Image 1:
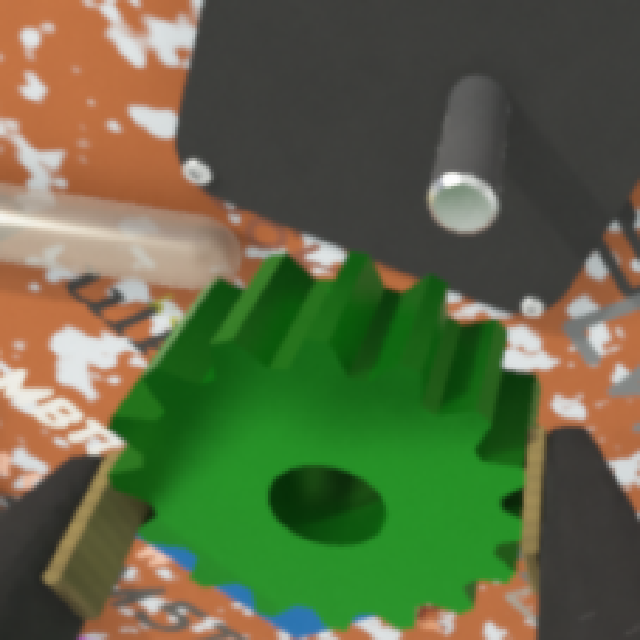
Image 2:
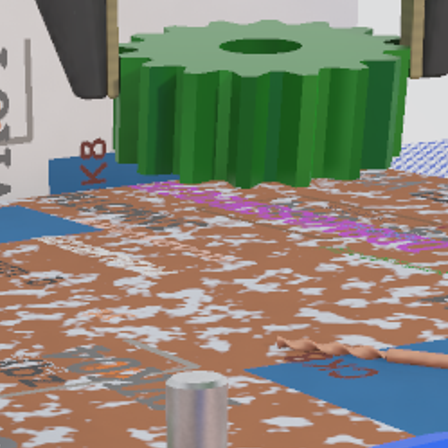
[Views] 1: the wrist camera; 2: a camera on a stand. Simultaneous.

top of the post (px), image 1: [462, 207]
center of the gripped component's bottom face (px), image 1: [363, 411]
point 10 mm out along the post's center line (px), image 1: [455, 245]
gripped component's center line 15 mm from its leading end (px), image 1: [334, 489]
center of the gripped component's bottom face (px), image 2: [254, 151]
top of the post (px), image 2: [196, 376]
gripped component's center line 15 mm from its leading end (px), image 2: [259, 64]
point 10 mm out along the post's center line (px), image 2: [196, 322]
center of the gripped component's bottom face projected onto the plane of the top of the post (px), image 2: [251, 365]
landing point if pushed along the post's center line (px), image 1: [404, 242]

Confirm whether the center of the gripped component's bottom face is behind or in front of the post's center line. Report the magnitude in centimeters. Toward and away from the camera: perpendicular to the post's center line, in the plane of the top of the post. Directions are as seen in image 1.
behind, 1.0 cm

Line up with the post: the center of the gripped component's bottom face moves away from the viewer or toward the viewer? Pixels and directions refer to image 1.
toward

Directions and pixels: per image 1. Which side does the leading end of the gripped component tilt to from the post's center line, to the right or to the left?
right

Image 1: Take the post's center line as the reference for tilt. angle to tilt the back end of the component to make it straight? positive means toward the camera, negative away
-5.9°

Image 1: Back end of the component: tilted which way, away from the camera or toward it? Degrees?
Toward the camera, 5.9°

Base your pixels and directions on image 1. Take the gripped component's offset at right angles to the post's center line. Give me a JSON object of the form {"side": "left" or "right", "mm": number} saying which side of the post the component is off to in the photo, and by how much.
{"side": "left", "mm": 8}

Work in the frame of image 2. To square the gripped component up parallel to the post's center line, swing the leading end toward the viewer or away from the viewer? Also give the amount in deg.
toward, 6.7°

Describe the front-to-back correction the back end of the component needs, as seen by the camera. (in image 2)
Leaning away from the camera
